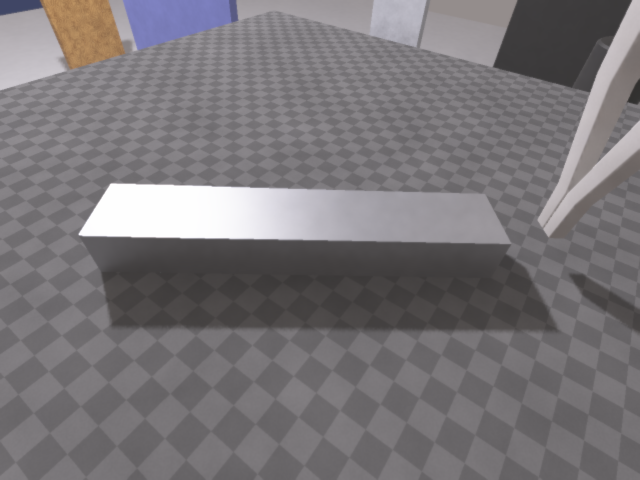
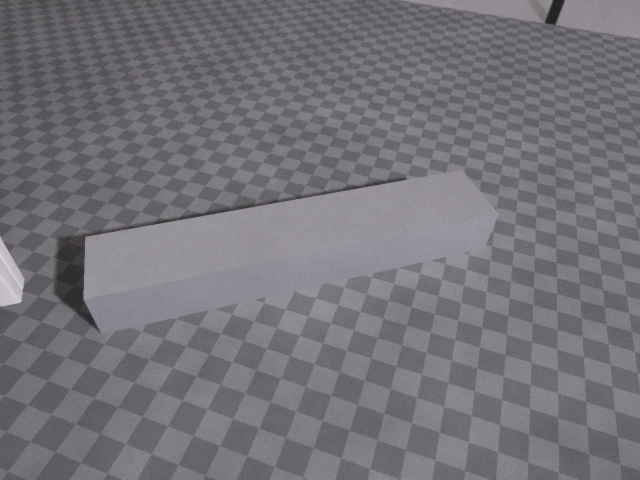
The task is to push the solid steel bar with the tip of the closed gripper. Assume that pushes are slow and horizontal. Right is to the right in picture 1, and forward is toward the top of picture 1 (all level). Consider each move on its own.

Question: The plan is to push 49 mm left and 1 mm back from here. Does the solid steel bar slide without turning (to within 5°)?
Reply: Yes

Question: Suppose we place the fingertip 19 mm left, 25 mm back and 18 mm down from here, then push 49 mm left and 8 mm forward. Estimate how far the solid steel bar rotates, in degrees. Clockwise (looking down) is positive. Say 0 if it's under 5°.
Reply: 0

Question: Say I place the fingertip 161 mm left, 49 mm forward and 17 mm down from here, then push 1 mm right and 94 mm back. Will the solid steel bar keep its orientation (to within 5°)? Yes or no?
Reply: No

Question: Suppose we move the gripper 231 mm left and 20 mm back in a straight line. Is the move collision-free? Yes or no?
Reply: No

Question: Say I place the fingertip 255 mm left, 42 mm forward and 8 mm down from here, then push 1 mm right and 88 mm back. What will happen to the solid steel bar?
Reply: It slides, and turns counterclockwise by about 25° (seen from above).

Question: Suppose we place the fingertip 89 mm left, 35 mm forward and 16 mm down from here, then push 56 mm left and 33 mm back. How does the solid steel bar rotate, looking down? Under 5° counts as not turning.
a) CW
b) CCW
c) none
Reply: a
